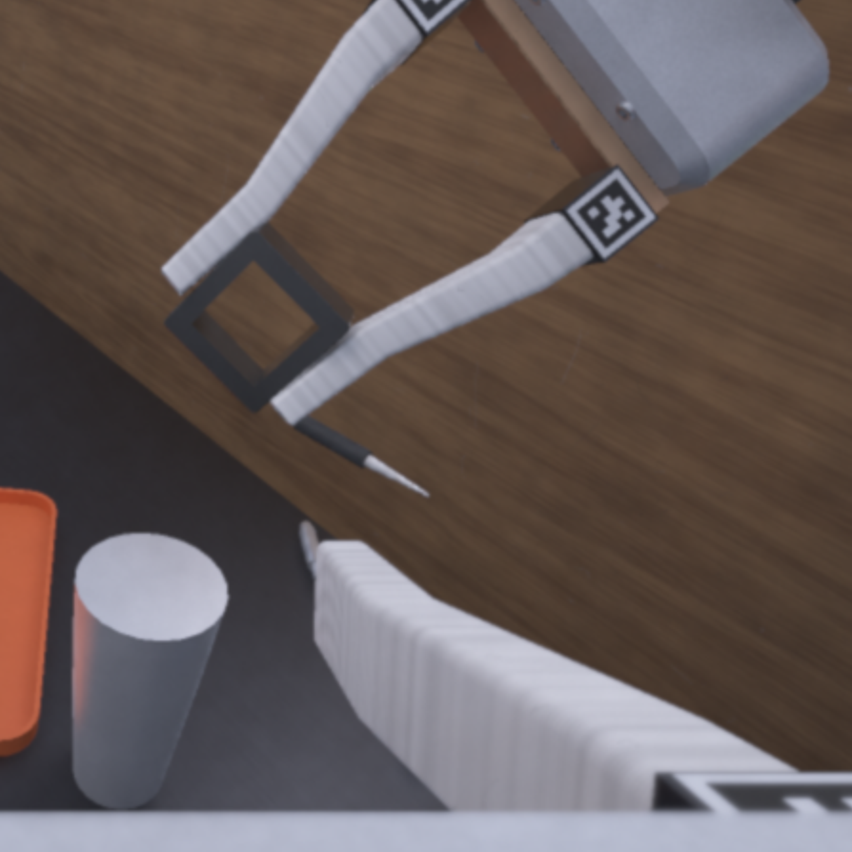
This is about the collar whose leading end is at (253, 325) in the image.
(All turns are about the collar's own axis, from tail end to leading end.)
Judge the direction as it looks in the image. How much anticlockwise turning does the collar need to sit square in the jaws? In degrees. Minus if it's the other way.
-5
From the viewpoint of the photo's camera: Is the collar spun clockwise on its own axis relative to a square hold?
no
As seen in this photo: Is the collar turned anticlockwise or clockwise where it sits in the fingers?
anticlockwise
